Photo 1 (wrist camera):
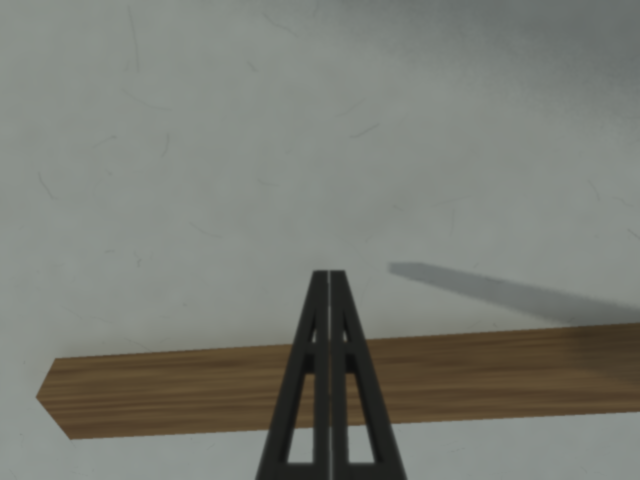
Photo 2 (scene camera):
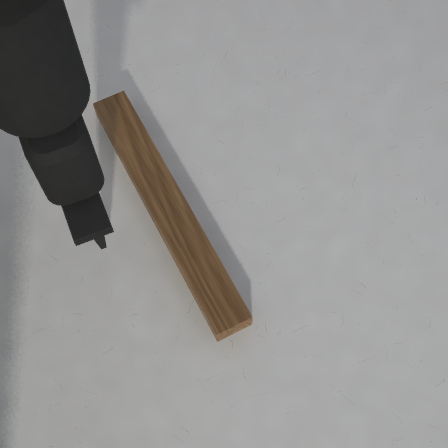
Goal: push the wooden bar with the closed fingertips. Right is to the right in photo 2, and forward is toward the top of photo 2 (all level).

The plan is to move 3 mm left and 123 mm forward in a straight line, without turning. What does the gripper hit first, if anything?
The wooden bar
